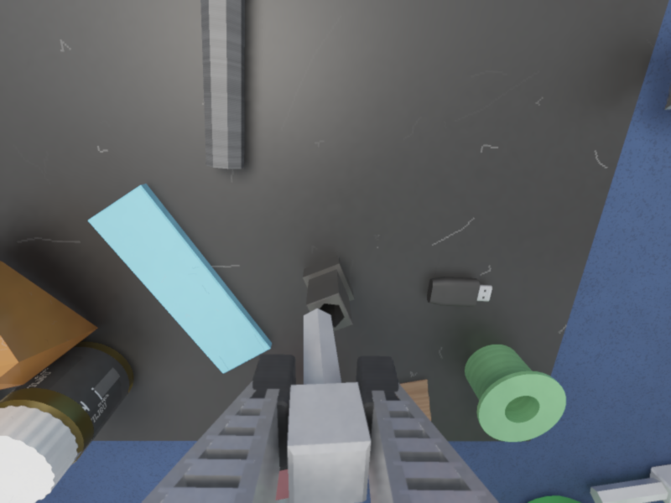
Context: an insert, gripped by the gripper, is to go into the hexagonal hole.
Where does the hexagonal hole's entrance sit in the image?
[329, 315]

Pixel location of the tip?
[317, 322]

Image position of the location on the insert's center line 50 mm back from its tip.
[327, 452]

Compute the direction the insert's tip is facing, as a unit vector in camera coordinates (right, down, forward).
[-0.09, -0.31, 0.95]

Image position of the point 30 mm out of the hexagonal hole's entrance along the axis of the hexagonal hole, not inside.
[331, 369]

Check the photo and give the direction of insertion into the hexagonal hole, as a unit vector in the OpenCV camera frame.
[-0.03, -0.33, 0.94]

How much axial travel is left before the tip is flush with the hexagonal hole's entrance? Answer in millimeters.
10 mm

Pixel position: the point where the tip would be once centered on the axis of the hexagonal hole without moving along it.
[330, 330]

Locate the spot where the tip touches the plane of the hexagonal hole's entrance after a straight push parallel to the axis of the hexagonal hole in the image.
[317, 308]

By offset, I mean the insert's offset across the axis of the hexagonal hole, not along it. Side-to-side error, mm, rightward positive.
-5 mm

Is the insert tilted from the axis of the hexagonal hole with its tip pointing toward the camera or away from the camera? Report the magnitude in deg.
away, 1°

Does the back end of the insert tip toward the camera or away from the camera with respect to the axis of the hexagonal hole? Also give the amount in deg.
toward, 1°

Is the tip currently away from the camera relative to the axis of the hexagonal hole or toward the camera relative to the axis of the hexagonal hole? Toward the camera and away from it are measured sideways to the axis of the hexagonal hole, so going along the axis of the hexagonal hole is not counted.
toward

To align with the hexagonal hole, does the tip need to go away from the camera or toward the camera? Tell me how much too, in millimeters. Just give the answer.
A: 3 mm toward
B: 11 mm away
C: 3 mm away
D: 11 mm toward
C

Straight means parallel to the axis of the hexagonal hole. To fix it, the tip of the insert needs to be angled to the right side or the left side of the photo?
It needs to be angled to the right side.

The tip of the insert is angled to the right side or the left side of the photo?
It is angled to the left side.

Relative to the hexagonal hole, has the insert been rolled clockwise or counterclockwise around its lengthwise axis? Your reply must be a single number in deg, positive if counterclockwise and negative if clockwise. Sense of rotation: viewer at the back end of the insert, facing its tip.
-23

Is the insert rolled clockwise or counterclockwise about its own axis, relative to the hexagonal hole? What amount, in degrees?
clockwise, 23°
